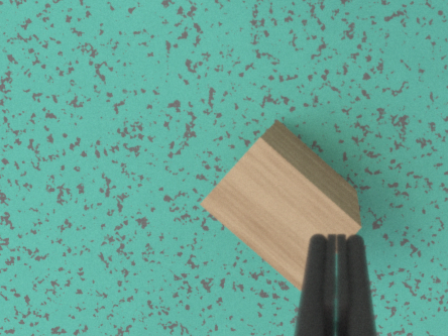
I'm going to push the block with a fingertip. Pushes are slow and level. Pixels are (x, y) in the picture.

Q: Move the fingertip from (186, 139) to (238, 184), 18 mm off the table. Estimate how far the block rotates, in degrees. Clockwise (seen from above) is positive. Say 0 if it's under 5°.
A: -17
